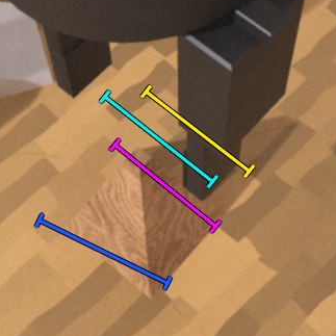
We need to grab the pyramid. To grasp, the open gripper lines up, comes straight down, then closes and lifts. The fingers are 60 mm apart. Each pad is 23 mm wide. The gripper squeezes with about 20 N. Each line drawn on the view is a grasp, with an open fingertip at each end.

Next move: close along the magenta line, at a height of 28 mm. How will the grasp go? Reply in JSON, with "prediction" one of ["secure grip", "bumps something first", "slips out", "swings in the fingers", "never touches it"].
{"prediction": "secure grip"}
